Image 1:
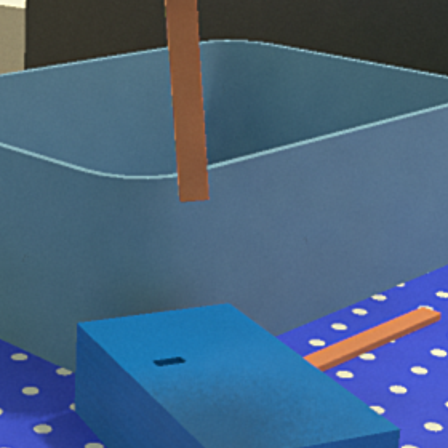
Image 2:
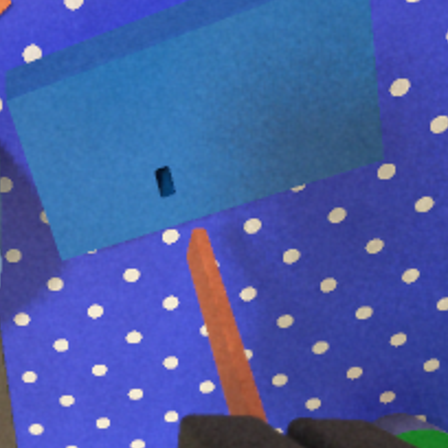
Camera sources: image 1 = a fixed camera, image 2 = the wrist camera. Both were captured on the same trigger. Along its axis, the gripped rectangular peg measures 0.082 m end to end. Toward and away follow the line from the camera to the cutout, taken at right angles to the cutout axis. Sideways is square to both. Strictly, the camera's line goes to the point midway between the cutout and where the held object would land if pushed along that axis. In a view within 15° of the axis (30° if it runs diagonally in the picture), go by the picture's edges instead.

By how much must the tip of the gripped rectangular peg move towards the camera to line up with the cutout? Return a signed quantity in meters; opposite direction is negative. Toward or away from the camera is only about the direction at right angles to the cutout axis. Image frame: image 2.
-0.0044
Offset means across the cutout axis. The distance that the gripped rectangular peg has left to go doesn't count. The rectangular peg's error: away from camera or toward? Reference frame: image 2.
Toward the camera.
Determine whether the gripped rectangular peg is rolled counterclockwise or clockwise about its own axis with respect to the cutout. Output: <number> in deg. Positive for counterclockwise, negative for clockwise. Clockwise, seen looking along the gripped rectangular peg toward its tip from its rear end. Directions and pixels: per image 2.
-22
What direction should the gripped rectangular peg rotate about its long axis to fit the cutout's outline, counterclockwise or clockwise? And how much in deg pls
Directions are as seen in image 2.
22° counterclockwise
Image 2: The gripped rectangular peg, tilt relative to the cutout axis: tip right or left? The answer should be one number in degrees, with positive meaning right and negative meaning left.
4
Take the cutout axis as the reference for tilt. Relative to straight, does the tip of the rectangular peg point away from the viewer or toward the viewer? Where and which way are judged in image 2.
toward
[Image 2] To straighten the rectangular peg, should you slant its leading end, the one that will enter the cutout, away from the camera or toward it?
away
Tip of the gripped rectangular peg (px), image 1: (194,200)
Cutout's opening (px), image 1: (169,361)
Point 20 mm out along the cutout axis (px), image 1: (173,287)
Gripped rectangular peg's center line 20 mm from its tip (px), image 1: (188,120)
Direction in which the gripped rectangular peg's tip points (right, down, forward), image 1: [0.09, 0.96, 0.27]
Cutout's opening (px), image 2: (165,182)
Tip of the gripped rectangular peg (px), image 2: (195,242)
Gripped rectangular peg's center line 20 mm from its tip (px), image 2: (213,301)
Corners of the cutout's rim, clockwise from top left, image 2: (153,170), (168,165), (176,194), (161,198)
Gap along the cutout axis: 0.0425 m
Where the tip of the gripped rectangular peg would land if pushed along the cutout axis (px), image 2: (161,166)
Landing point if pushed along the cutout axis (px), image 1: (185,359)
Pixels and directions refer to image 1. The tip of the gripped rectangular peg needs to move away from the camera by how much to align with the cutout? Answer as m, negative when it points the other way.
-0.0020
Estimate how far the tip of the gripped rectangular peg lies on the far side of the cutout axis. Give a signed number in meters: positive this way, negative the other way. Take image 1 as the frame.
0.0020
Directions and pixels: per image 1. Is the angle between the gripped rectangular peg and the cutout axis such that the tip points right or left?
Right
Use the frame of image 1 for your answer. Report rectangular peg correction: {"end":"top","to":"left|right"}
{"end":"top","to":"right"}
